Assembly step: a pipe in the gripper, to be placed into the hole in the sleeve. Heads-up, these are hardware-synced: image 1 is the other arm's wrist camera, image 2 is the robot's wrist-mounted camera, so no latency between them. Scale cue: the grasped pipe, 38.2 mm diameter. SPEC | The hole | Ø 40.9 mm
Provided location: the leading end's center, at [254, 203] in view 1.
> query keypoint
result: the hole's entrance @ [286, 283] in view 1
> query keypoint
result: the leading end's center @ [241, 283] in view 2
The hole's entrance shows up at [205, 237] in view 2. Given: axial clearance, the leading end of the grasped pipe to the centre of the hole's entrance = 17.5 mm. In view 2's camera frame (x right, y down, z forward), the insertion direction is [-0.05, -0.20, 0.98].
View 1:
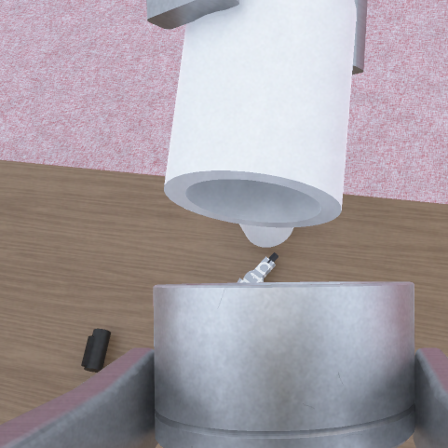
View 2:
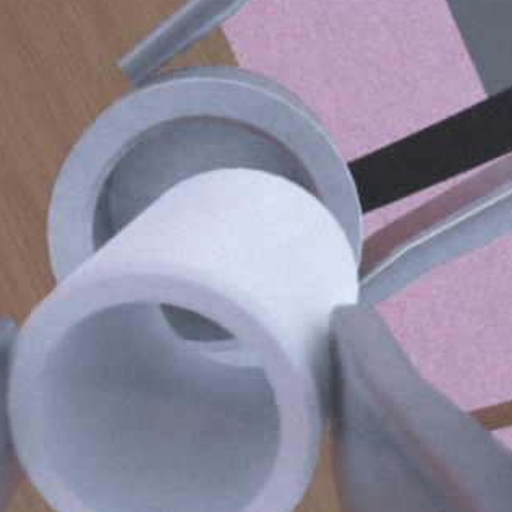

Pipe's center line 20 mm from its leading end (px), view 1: [263, 118]
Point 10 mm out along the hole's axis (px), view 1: [285, 238]
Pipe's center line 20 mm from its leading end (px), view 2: [212, 329]
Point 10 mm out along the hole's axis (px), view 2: [202, 252]
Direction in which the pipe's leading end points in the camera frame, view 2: [0.14, -0.24, 0.96]
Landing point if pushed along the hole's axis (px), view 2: [241, 254]
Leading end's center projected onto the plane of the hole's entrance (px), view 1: [255, 283]
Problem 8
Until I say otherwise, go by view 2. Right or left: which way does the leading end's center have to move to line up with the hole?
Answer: Left
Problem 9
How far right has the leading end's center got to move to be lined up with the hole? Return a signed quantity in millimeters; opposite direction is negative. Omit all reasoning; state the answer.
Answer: -7
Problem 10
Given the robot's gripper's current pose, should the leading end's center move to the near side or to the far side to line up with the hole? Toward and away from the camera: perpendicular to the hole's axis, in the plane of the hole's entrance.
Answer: Near side
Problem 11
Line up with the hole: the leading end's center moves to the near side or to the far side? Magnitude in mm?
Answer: 3 mm to the near side
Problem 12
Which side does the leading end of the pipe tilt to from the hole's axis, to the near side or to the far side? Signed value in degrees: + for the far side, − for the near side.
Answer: -3
